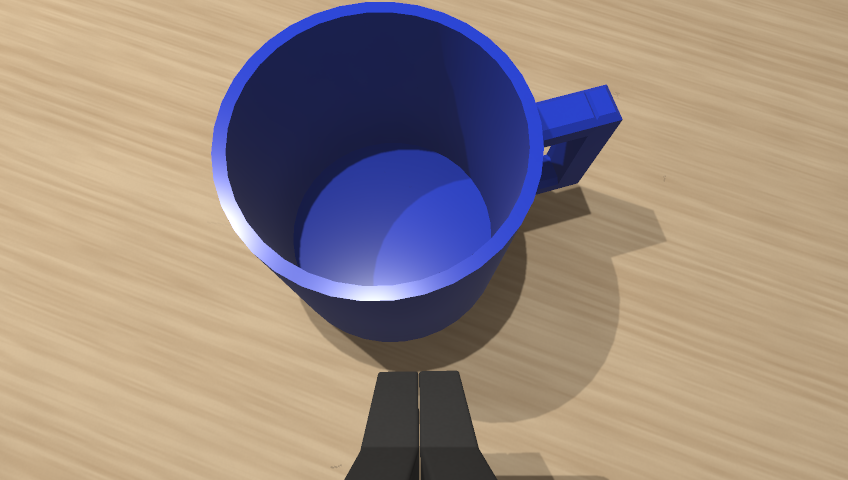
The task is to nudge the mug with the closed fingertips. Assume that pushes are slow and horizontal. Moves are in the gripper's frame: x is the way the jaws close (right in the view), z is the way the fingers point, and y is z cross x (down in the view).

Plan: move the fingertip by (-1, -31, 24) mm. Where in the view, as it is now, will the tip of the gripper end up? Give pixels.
(411, 249)

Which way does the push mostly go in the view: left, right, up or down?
up

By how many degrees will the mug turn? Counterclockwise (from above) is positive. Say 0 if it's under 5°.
0

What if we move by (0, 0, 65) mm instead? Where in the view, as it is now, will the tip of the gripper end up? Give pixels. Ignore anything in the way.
(417, 285)

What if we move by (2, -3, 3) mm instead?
(425, 379)

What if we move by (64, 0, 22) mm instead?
(639, 347)
